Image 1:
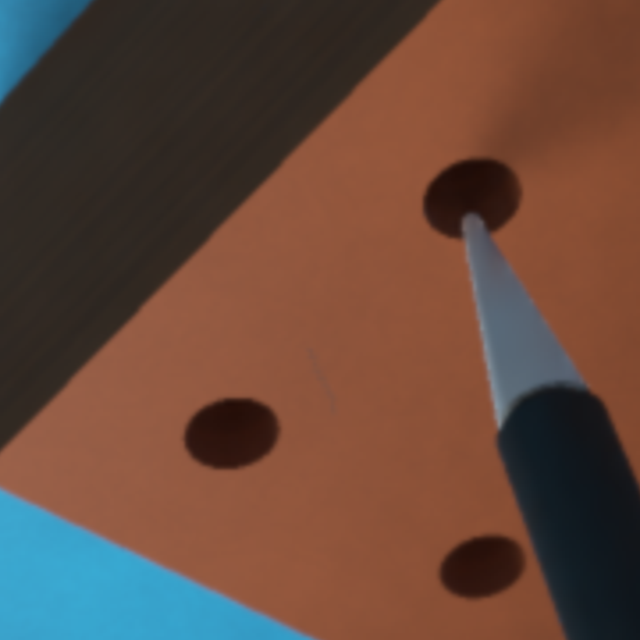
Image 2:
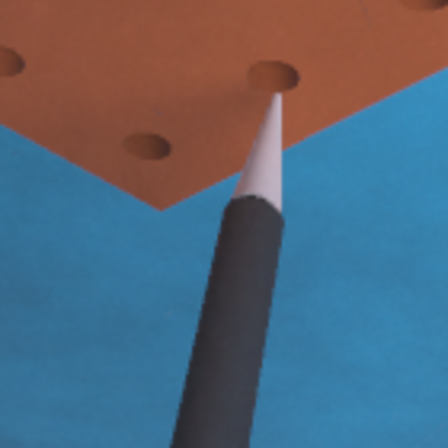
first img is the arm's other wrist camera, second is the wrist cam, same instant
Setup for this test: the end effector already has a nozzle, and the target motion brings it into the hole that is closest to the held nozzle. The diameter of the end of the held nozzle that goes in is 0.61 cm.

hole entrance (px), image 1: [472, 199]
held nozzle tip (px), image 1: [470, 220]
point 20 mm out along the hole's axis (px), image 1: [544, 408]
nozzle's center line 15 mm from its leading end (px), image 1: [540, 399]
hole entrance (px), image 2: [273, 76]
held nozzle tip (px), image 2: [277, 96]
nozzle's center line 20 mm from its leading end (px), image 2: [248, 244]
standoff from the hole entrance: 2.6 mm
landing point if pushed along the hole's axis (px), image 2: [278, 78]
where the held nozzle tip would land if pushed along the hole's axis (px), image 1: [462, 196]

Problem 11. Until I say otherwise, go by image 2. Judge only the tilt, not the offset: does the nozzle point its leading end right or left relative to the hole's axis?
right

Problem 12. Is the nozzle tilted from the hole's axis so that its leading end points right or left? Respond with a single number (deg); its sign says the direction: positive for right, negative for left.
5

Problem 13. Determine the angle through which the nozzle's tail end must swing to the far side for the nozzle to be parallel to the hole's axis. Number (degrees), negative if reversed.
9

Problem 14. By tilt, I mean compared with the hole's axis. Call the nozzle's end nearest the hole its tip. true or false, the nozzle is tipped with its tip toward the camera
false

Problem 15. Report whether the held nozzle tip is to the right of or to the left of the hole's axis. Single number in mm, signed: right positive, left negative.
0.7

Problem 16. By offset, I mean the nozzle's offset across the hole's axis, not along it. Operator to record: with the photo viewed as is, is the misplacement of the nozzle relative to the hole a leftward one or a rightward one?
Rightward

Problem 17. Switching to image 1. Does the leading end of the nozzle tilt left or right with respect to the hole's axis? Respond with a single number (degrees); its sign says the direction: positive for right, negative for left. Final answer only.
-2

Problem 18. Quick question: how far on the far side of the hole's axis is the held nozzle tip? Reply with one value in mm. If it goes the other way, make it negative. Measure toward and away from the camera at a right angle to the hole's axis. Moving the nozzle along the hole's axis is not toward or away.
-0.5

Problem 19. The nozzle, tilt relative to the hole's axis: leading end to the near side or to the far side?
near side

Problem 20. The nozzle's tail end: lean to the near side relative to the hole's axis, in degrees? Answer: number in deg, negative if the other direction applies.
-10
